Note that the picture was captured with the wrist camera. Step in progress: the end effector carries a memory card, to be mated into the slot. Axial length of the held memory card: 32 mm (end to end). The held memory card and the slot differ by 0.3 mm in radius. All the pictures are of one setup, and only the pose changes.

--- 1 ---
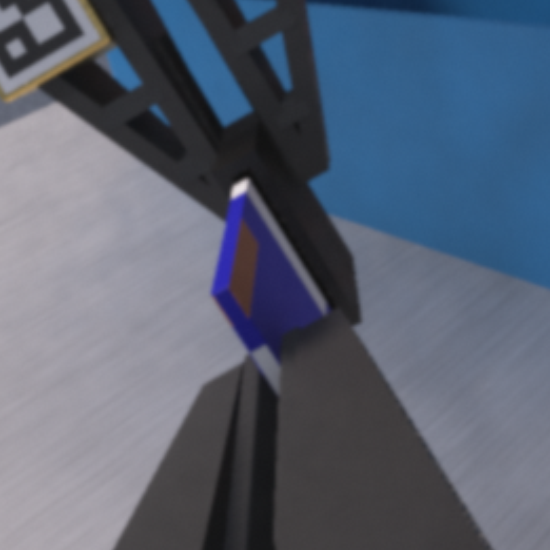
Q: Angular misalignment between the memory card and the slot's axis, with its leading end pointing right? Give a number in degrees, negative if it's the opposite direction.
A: 0.4
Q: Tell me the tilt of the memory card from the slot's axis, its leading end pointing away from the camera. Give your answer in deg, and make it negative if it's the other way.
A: 0.0
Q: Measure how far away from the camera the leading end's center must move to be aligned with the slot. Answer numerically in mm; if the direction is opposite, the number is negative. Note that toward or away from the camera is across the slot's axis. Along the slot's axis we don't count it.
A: -0.1
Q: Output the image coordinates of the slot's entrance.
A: (288, 249)

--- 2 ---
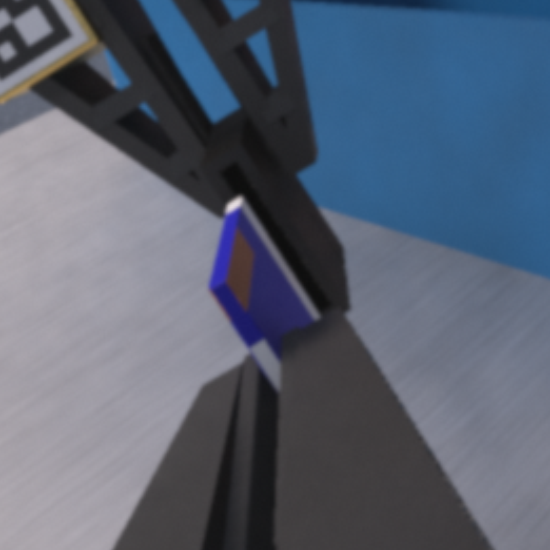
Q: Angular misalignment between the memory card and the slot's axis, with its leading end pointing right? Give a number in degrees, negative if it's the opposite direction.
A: -0.3
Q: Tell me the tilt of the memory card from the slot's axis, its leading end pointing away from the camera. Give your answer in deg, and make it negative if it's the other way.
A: 5.2
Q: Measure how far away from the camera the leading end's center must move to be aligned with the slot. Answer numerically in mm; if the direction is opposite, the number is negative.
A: -2.4
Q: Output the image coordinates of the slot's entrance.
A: (276, 240)

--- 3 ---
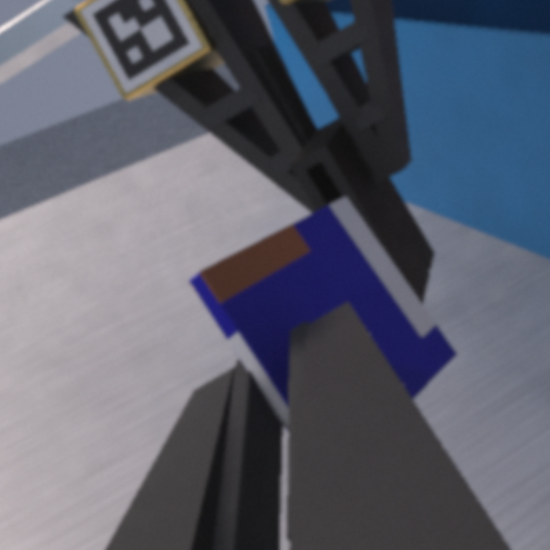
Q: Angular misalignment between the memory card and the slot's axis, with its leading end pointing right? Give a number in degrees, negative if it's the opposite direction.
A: 17.7
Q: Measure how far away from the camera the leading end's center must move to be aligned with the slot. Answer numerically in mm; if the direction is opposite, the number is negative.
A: 5.1
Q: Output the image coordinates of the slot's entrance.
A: (355, 236)
